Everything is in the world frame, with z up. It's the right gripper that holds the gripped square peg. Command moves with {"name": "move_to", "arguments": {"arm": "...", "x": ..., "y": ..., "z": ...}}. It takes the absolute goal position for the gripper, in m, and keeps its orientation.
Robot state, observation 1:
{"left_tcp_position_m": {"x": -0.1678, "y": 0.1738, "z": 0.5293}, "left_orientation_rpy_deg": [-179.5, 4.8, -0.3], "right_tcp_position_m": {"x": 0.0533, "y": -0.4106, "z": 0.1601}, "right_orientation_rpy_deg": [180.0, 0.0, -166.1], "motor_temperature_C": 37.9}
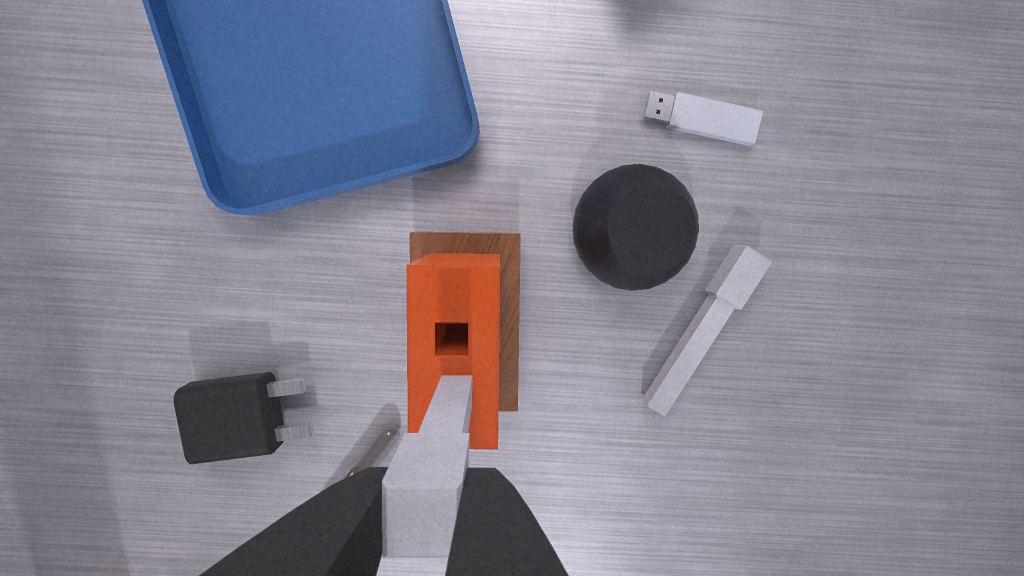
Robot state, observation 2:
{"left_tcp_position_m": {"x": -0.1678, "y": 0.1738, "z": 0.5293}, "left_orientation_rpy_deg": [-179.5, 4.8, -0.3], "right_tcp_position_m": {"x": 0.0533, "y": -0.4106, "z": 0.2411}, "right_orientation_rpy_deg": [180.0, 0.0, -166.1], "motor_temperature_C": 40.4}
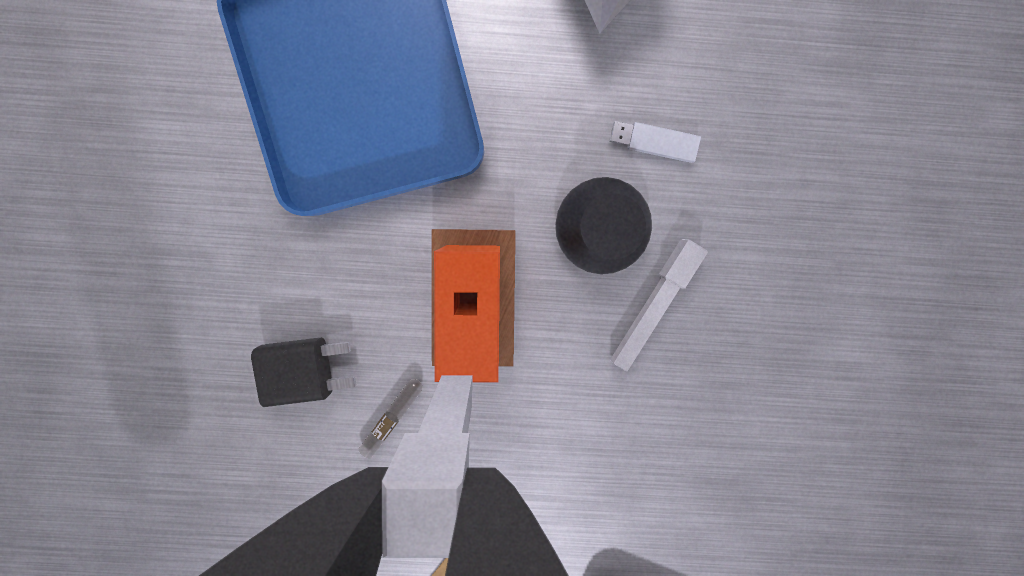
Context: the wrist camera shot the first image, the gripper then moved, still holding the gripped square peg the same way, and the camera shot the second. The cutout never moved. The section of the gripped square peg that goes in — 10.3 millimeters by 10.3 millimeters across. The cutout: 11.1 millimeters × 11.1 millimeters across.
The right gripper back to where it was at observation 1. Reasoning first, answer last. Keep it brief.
Now at {"x": 0.0533, "y": -0.4106, "z": 0.2411}
Move by {"x": 0.0000, "y": 0.0000, "z": -0.0810}
x: 0.0533 + 0.0000 = 0.0533
y: -0.4106 + 0.0000 = -0.4106
z: 0.2411 - 0.0810 = 0.1601
Answer: {"name": "move_to", "arguments": {"arm": "right", "x": 0.0533, "y": -0.4106, "z": 0.1601}}

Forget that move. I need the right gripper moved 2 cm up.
{"name": "move_to", "arguments": {"arm": "right", "x": 0.0533, "y": -0.4106, "z": 0.2611}}
